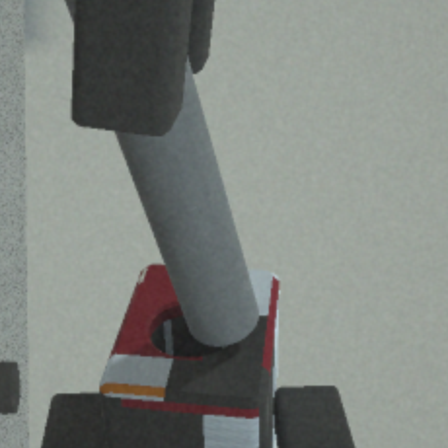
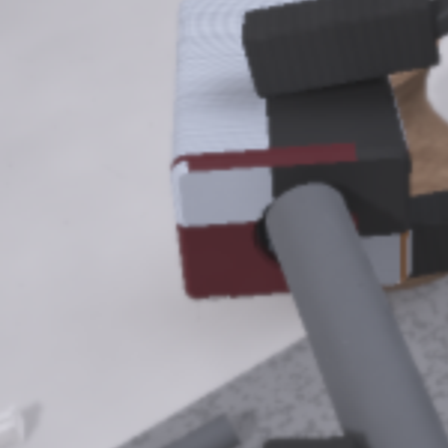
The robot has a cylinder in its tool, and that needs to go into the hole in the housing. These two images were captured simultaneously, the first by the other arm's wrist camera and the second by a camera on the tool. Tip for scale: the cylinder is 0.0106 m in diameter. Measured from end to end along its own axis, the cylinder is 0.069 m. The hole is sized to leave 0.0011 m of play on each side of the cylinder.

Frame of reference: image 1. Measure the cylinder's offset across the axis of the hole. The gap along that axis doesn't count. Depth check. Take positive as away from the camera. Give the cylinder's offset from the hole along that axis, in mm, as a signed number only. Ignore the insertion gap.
-1

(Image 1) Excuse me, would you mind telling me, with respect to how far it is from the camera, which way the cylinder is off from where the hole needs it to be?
Too near the camera

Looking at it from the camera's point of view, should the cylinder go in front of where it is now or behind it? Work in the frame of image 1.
behind

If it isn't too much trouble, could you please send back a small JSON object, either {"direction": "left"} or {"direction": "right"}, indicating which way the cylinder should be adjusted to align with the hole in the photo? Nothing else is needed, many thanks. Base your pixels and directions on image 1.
{"direction": "left"}

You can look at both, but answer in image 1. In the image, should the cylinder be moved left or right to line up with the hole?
Left

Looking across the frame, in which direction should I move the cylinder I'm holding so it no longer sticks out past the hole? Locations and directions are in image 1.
To the left.

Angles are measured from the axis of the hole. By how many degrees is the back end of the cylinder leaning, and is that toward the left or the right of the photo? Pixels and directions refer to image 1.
12°, toward the left.

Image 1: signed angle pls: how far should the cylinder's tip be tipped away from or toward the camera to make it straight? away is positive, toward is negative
-10°
